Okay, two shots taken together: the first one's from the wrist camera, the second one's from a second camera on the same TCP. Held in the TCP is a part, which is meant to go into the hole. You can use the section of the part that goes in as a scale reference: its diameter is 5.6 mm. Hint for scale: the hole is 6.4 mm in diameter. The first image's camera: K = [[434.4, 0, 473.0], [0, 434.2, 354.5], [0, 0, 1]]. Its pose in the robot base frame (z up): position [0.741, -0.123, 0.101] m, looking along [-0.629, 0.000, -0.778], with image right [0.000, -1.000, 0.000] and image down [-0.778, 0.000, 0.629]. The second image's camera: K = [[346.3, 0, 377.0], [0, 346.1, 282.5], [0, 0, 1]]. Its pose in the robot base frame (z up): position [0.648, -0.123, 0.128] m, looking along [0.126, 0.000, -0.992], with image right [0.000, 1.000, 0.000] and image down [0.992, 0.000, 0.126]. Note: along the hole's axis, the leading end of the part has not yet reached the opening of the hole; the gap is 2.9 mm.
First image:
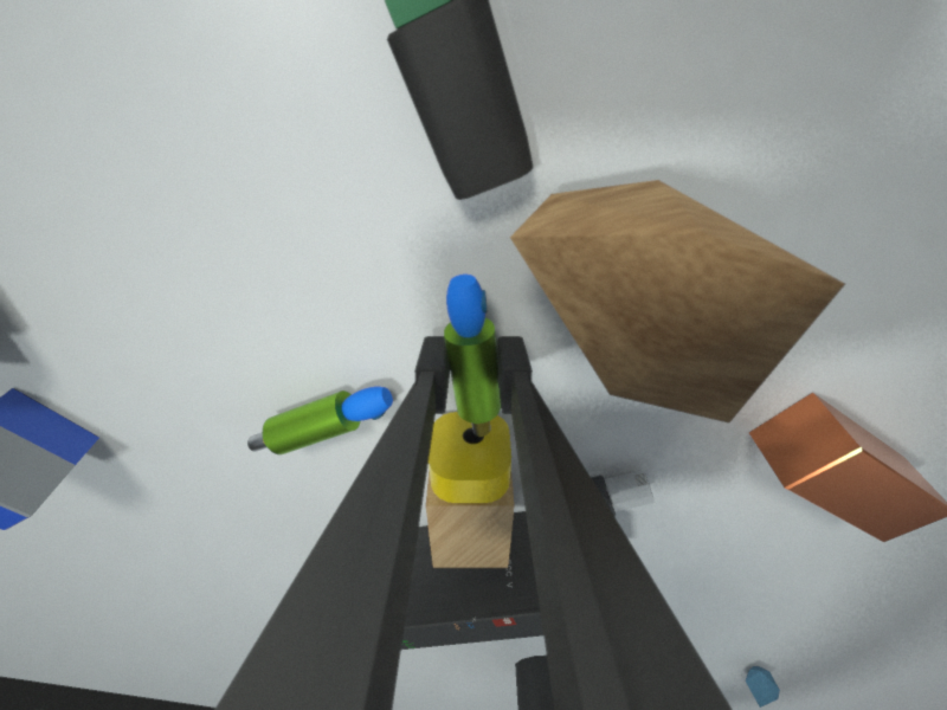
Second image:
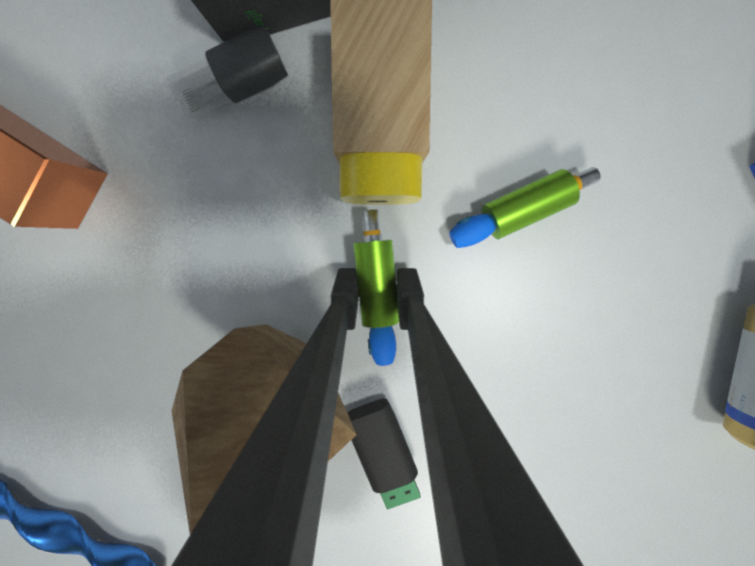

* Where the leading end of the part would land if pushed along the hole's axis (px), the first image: (481, 435)
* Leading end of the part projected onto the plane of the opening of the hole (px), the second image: (369, 201)
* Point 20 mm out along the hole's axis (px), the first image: (473, 389)
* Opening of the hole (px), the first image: (473, 435)
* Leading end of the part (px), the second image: (369, 210)
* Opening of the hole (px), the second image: (377, 201)
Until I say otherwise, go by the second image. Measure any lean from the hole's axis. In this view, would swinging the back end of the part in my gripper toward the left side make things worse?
No
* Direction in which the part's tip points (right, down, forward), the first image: [0.10, 0.77, 0.63]
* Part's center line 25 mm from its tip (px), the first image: (474, 368)
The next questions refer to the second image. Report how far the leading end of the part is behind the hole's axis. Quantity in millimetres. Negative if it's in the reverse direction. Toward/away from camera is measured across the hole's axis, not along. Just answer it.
-0.1
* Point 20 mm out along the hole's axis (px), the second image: (377, 262)
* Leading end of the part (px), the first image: (481, 429)
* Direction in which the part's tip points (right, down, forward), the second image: [-0.10, -0.99, -0.12]
